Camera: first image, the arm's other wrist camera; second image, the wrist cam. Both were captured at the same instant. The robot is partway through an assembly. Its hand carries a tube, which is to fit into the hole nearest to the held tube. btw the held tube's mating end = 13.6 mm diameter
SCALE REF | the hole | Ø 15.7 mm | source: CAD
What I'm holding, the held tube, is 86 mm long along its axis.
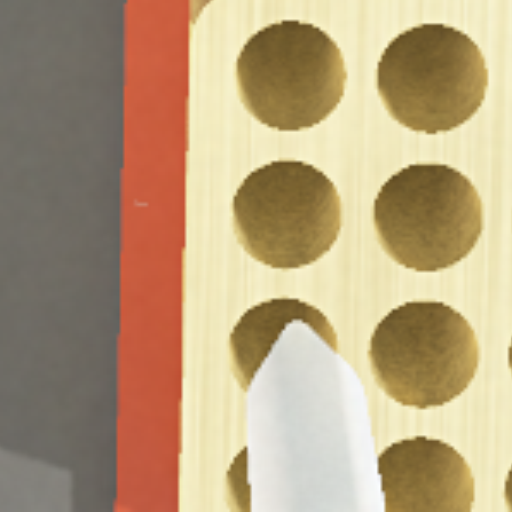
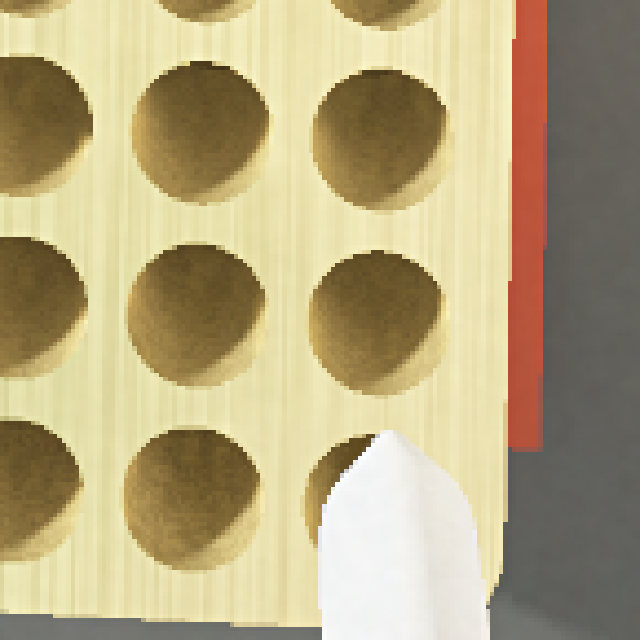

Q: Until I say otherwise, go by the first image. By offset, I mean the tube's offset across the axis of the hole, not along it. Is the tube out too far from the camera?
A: Yes
